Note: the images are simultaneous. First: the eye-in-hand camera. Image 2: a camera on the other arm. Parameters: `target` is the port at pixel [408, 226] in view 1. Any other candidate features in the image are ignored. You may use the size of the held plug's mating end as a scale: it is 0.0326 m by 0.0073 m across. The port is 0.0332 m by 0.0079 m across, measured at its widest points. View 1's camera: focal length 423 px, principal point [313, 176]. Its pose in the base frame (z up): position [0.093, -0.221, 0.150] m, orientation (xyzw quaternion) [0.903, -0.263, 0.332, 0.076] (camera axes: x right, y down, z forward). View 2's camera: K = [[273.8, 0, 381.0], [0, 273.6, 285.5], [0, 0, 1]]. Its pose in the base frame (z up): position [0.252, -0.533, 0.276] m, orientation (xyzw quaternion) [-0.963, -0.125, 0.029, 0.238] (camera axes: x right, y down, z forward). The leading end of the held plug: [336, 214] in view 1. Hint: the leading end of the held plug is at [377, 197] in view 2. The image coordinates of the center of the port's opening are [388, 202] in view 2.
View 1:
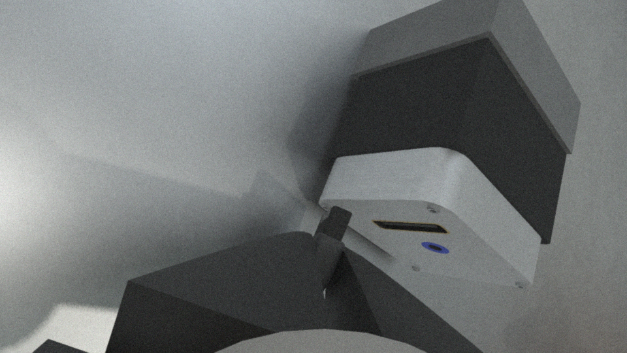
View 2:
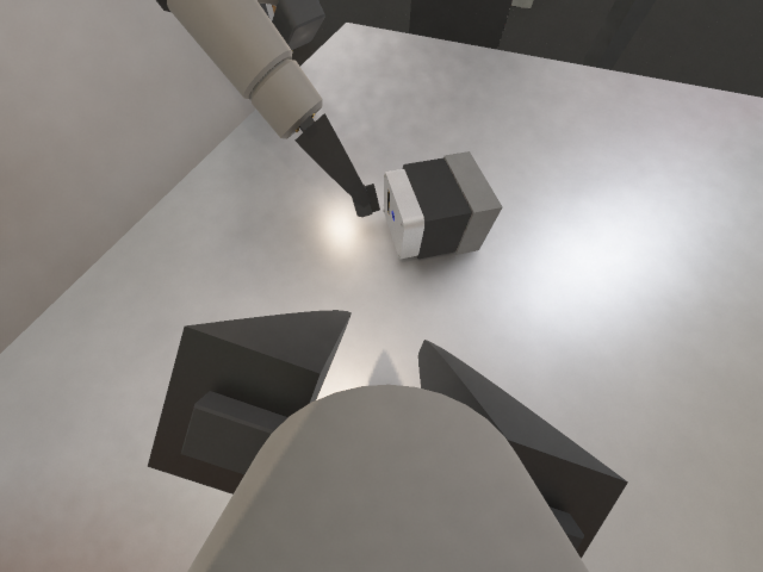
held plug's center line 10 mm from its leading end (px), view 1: [326, 238]
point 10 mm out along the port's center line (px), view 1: [400, 249]
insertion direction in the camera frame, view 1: [0.36, -0.87, 0.34]
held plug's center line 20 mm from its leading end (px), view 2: [361, 201]
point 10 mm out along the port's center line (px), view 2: [380, 203]
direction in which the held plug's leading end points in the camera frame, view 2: [0.95, -0.30, 0.05]
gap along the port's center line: 7.9 mm
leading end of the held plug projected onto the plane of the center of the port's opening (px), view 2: [383, 196]
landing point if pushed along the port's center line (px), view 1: [343, 196]
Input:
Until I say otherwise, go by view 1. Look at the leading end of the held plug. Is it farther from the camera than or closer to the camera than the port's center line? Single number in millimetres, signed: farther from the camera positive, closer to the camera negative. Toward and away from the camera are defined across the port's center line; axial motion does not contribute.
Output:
-8.0
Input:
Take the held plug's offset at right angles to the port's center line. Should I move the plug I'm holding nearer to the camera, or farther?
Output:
I should move it farther.
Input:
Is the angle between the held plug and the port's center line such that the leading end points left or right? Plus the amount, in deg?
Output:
2 deg right
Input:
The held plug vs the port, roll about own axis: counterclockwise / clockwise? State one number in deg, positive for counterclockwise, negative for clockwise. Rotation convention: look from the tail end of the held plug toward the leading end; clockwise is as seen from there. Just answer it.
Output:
33
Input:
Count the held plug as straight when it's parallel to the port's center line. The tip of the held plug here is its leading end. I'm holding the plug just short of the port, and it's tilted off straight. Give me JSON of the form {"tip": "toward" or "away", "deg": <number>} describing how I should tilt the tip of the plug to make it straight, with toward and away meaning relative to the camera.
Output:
{"tip": "away", "deg": 6}
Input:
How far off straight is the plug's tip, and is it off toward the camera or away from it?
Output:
6°, toward the camera
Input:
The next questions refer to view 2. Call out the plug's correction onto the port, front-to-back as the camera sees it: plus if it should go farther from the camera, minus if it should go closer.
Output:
-27.9 mm
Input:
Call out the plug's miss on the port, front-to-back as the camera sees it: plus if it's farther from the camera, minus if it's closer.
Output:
+27.9 mm
